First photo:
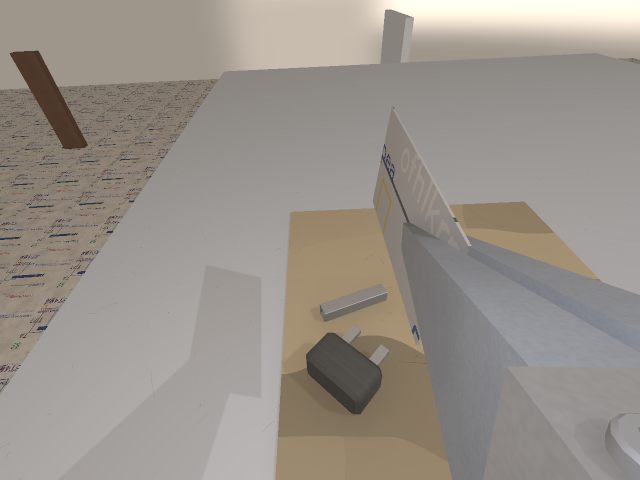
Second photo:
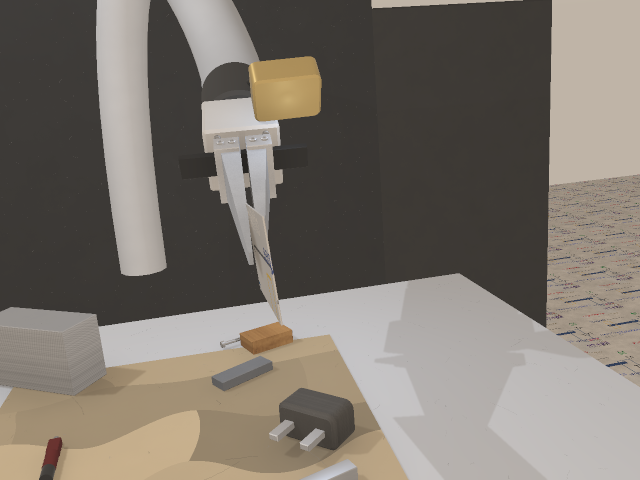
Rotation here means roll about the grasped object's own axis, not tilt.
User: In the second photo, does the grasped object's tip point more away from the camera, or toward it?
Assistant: Toward
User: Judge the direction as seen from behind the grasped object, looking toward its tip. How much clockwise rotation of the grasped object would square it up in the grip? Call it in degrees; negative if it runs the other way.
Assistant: -3
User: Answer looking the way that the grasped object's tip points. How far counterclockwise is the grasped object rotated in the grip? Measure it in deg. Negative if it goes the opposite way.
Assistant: -3
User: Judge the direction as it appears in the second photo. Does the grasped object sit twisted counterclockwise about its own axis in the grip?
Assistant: Yes
